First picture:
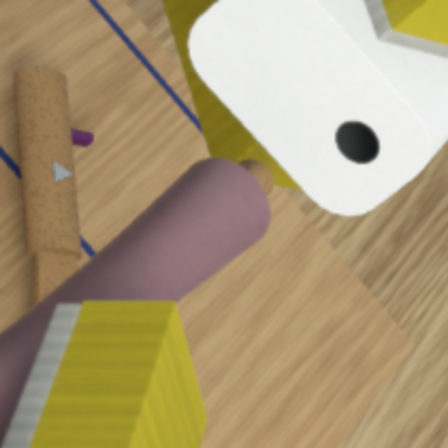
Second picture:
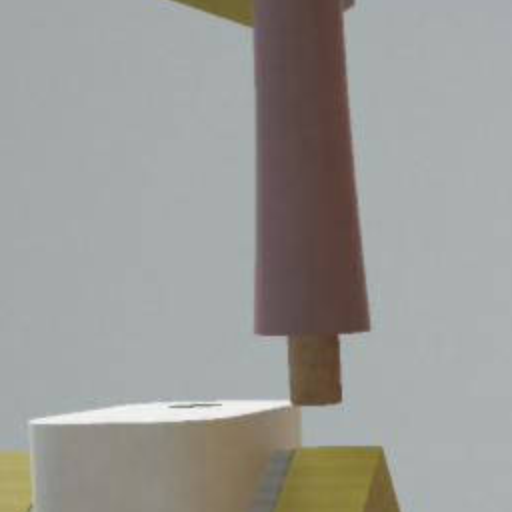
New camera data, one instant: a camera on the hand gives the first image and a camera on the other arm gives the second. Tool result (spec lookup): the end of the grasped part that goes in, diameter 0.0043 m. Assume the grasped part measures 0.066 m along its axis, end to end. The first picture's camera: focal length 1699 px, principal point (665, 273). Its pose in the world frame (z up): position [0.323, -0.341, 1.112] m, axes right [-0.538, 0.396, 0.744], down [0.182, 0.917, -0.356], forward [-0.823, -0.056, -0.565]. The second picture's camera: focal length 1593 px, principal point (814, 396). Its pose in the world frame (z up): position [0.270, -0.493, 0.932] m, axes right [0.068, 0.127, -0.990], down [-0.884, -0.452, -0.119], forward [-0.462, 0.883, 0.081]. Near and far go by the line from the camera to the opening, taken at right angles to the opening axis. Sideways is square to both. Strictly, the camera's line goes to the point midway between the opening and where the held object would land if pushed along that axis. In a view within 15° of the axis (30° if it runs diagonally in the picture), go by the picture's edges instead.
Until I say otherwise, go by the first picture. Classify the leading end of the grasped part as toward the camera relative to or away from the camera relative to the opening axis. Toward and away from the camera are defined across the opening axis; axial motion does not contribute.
Away
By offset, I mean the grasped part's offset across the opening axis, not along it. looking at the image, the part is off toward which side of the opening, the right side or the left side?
the left side
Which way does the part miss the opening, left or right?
left
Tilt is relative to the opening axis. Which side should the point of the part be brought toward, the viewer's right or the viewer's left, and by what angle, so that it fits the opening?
The viewer's left, 3°
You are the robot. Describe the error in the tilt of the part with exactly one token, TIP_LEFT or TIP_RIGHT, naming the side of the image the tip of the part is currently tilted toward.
TIP_RIGHT
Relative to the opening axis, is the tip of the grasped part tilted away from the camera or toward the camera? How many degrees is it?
0 deg
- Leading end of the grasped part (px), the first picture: (255, 178)
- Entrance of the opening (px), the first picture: (357, 142)
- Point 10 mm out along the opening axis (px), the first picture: (316, 186)
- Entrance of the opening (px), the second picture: (195, 405)
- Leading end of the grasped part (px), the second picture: (316, 403)
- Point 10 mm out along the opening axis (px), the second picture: (190, 294)
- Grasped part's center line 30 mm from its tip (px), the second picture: (300, 54)
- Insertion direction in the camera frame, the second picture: [0.02, 1.00, 0.06]
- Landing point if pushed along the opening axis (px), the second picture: (316, 406)
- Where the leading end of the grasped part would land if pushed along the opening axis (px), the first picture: (256, 177)
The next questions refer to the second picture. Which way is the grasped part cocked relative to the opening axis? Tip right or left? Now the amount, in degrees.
Right, 1 deg
